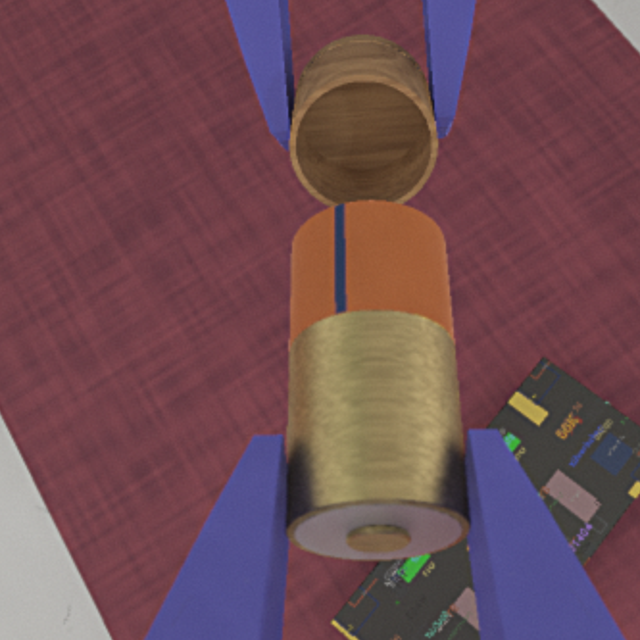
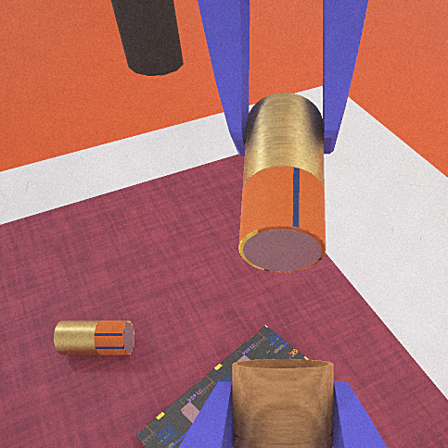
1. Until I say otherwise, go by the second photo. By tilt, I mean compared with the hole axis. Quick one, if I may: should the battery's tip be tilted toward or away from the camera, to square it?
Away

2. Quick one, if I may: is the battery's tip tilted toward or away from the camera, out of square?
Toward

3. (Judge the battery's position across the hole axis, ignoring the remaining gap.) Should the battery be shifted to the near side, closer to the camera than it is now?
Yes

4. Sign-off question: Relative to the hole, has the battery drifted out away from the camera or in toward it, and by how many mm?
Out away from the camera, 3 mm
